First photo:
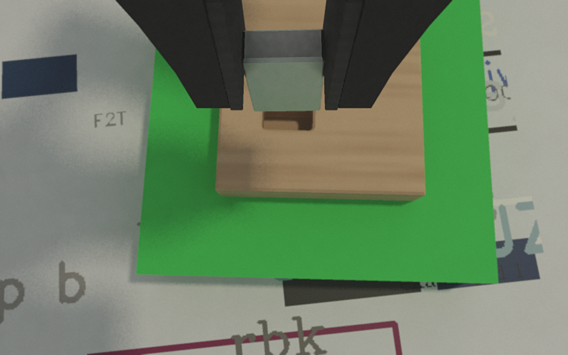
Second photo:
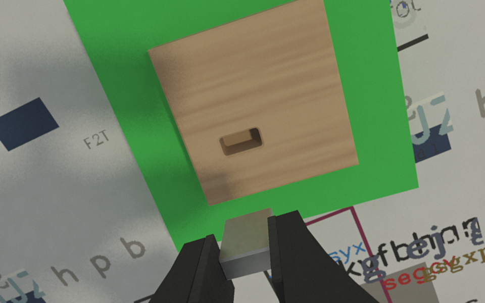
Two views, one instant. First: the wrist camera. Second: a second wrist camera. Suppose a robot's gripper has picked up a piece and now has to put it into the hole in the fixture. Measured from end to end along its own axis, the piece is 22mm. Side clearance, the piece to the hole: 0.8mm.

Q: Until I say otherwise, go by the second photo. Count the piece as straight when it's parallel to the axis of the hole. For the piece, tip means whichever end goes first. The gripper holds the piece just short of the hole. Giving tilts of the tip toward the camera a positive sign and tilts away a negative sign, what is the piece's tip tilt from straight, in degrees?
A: -3°
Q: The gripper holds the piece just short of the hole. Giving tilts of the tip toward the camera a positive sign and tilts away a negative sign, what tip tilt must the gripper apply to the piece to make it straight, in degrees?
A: +3°
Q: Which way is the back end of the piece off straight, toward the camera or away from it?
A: Toward the camera, by 3°.
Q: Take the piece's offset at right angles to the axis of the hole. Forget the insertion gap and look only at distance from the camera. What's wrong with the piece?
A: Too far from the camera.
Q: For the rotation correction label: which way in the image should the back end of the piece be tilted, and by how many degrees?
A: Right, 3°
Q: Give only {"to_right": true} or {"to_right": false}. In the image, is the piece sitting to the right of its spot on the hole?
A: {"to_right": true}
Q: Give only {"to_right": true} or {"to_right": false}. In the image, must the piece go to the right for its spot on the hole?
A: {"to_right": false}
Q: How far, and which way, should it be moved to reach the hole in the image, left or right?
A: 2.7 mm left
